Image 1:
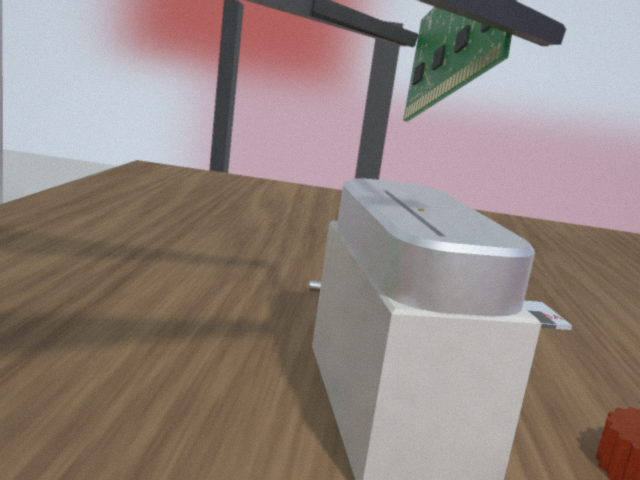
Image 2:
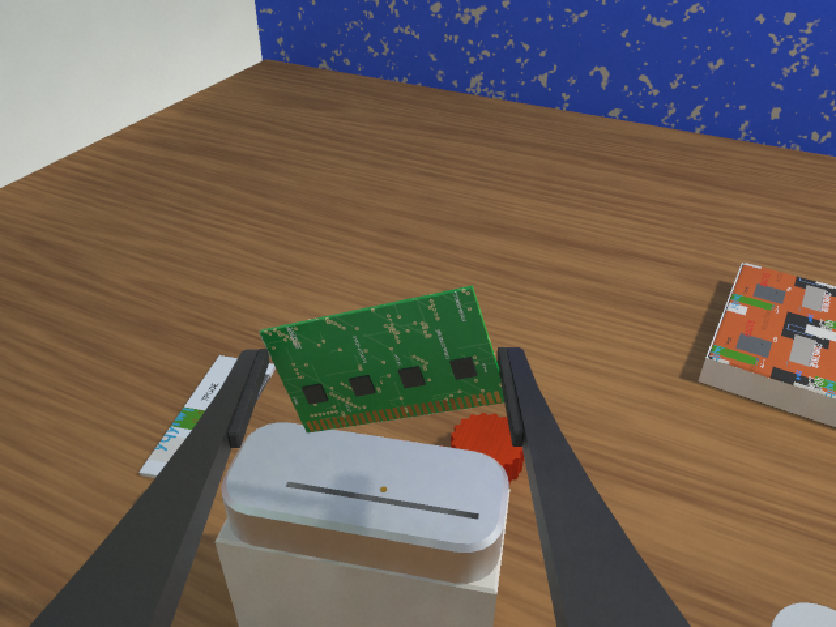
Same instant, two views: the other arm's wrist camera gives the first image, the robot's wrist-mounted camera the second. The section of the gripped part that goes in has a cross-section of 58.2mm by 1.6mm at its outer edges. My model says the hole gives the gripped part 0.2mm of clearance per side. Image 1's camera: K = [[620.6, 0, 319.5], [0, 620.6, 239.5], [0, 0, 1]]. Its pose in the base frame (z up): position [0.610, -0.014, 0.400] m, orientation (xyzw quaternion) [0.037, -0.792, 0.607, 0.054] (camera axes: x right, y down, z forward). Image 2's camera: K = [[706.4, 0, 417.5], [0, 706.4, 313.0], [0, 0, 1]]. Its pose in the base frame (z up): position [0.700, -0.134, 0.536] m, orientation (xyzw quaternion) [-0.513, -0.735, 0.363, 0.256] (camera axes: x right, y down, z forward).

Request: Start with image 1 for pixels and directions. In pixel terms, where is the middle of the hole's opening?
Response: (408, 209)

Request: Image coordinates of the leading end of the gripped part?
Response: (446, 95)

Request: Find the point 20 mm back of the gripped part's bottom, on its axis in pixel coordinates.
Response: (458, 24)

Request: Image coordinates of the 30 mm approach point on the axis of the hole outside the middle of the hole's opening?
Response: (426, 104)

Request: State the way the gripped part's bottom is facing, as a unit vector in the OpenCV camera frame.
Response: [-0.18, 0.98, -0.11]

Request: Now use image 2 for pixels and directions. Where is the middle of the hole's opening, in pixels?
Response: (380, 499)

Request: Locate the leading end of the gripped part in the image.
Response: (403, 417)

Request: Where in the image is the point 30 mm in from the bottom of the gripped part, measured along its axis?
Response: (365, 322)

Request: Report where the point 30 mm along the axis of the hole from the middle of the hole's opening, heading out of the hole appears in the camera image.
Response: (377, 429)

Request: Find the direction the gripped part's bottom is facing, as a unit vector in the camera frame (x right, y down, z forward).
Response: [0.31, 0.85, 0.42]

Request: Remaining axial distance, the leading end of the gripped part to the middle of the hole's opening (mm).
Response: 33 mm

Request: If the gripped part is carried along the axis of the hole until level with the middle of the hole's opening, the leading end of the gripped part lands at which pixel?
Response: (404, 495)

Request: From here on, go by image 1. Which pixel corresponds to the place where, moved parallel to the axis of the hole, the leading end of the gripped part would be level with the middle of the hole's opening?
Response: (425, 215)

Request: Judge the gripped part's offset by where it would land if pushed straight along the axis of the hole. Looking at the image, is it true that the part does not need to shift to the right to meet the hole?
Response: Yes

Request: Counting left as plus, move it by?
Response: 5 mm

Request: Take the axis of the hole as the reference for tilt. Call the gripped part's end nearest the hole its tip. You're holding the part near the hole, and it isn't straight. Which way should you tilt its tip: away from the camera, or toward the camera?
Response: away

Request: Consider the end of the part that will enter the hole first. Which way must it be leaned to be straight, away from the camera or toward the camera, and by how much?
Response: Away from the camera, 21°

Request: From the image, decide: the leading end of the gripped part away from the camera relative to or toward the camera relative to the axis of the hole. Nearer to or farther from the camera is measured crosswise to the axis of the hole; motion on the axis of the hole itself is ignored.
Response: toward

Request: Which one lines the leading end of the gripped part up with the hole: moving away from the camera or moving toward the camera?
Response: away

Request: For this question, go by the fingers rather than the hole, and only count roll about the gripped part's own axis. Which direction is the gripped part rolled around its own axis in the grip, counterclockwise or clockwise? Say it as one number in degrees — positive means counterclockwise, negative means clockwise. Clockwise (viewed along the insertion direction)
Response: -11

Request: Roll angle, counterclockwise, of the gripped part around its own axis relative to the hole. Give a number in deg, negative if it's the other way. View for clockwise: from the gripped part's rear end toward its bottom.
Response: 2

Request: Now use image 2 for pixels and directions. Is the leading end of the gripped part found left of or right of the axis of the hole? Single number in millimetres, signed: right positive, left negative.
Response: 7

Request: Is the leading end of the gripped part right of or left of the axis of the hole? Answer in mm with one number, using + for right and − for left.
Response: 7
